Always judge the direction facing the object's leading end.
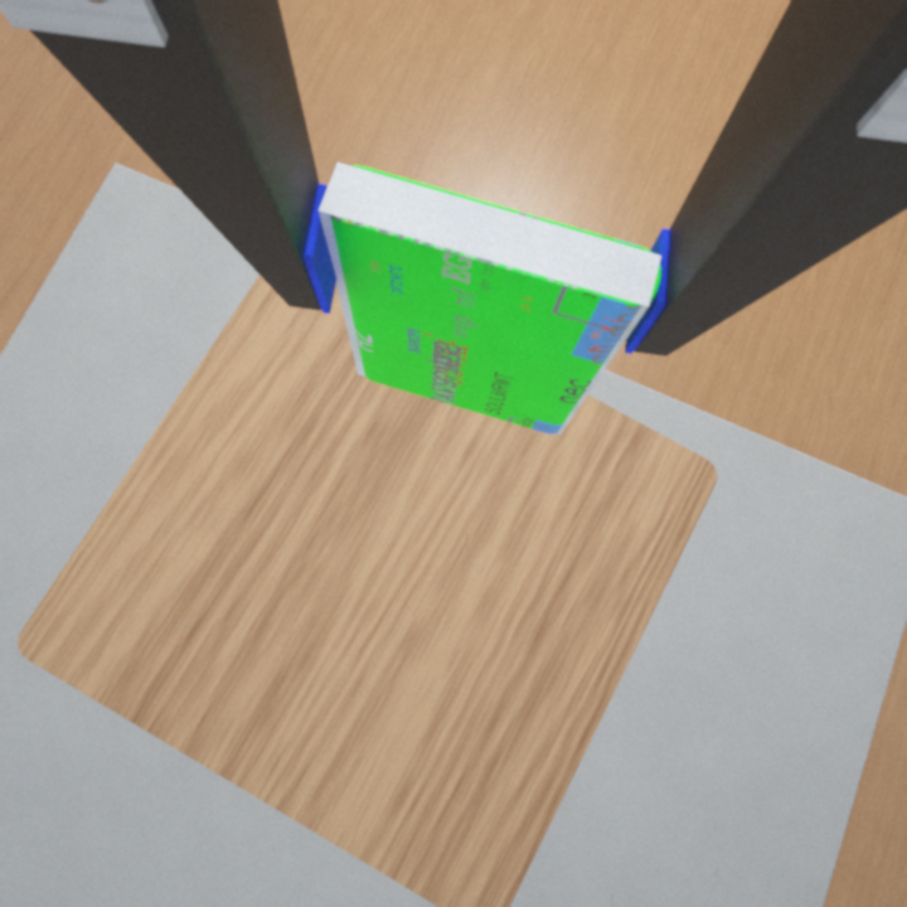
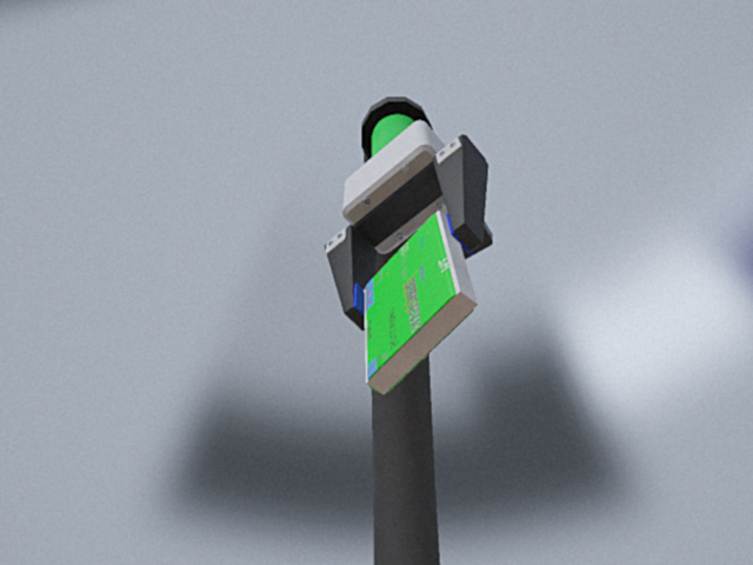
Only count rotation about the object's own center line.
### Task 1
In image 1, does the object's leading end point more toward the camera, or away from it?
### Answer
away

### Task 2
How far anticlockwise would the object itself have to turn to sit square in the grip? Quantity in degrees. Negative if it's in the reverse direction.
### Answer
-9.1
